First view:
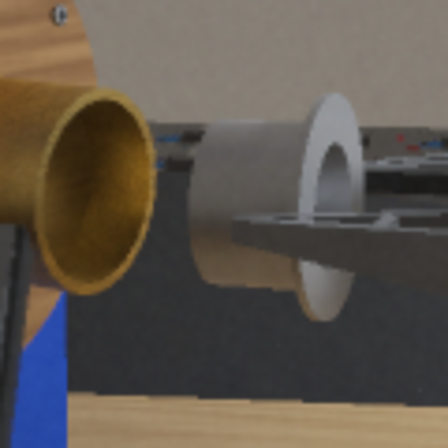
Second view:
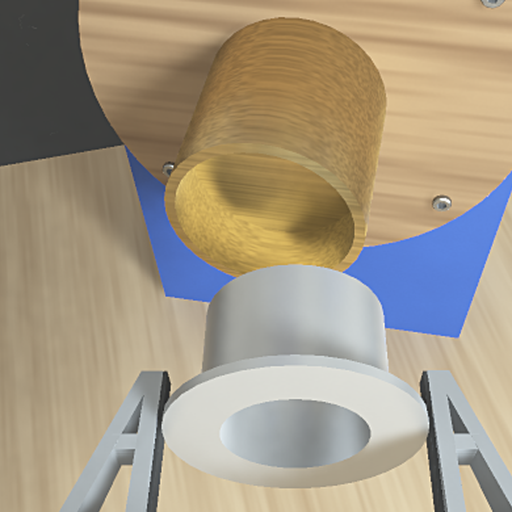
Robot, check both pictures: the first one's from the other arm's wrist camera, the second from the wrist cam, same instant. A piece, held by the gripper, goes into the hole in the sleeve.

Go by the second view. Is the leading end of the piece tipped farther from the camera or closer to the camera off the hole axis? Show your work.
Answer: Leading end at (294, 322)
20 mm back along its center line: (295, 408)
If it were straight, that would be at (276, 409)
The difference has a component of 3.0 px closer to the camera
At about 2.4 px/mm, that's 3.0 / 2.4 = 1.2 mm
Its tail end leans asin(1.2 / 20) = 3° that way, so its leading end points farther from the camera
Answer: Farther

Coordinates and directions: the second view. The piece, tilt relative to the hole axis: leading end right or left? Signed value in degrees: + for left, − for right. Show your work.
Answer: Leading end at (294, 322)
20 mm back along its center line: (295, 408)
If it were straight, that would be at (276, 409)
The difference has a component of 17.9 px right
At about 5.32 px/mm, that's 17.9 / 5.32 = 3.4 mm
Its tail end leans asin(3.4 / 20) = 10° that way, so its leading end points left
Answer: 10
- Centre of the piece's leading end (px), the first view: (219, 201)
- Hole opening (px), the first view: (98, 191)
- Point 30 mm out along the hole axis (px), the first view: (217, 208)
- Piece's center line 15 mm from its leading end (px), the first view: (285, 205)
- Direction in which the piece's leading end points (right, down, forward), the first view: [-0.95, -0.05, 0.29]
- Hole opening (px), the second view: (264, 223)
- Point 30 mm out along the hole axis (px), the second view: (234, 335)
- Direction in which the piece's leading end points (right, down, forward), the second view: [0.00, -0.83, 0.55]
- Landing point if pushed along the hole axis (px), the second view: (313, 234)
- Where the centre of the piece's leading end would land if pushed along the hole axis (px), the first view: (127, 189)
